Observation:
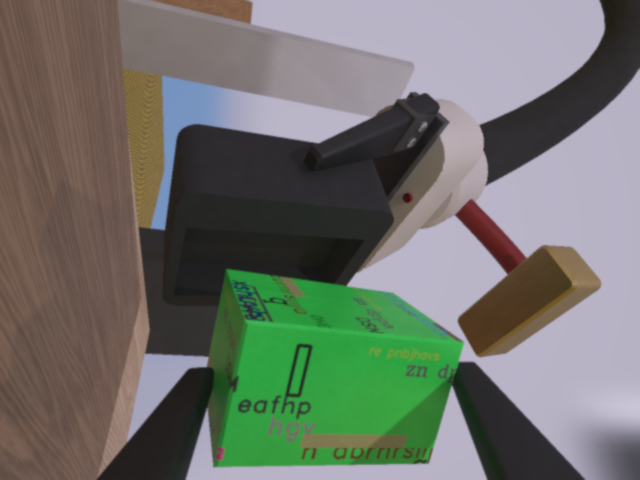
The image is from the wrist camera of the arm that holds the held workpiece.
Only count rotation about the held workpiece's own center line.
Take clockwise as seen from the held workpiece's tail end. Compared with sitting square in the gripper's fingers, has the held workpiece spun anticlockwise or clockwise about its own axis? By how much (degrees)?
15° clockwise
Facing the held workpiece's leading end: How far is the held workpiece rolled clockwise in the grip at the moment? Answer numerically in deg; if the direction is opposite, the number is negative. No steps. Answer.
-15
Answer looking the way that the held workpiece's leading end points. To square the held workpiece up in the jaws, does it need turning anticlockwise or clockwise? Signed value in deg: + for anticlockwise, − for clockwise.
15
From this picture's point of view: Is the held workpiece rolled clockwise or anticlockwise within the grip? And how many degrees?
15° clockwise
